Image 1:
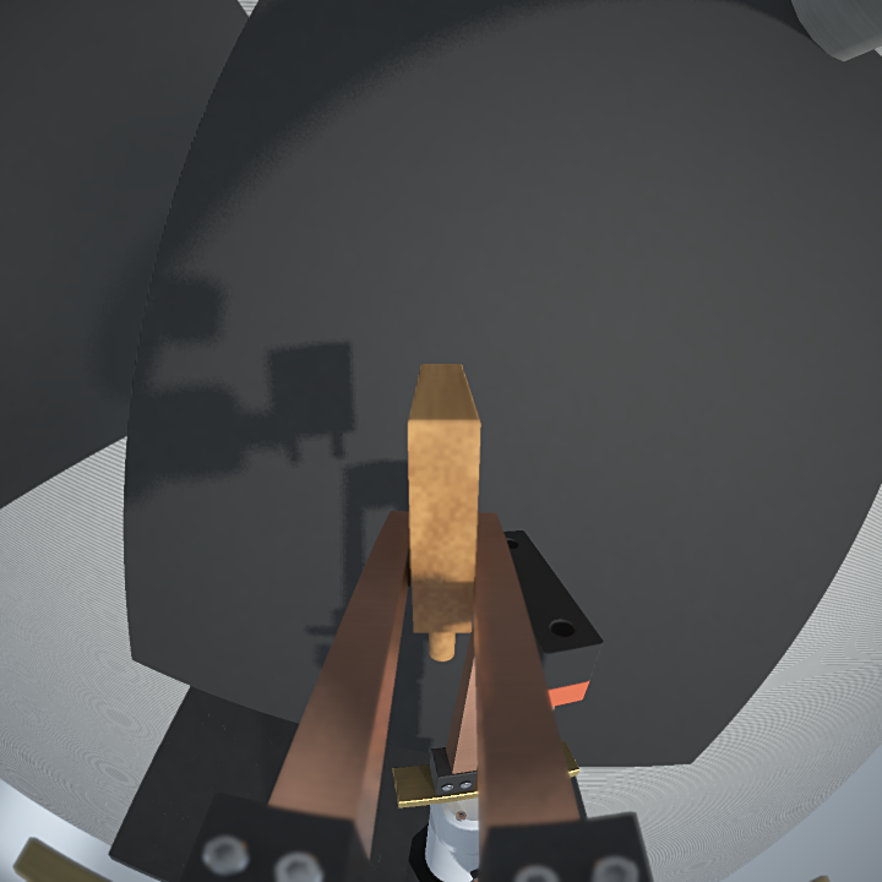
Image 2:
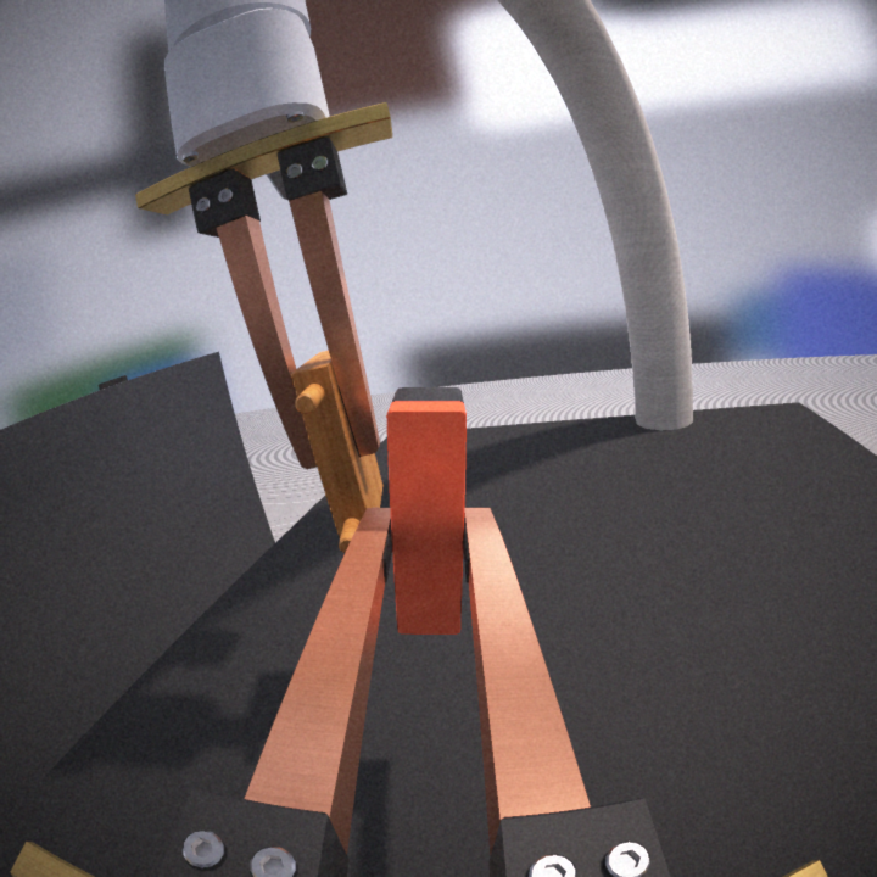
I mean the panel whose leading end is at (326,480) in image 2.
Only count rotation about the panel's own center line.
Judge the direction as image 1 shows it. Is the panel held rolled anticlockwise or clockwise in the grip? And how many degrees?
anticlockwise, 2°
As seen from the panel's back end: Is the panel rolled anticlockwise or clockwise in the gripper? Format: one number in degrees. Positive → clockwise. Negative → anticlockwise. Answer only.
-2
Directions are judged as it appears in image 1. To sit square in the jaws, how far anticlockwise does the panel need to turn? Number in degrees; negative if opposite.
-2
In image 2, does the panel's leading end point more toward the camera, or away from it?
toward
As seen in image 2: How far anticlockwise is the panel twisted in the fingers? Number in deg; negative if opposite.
-2
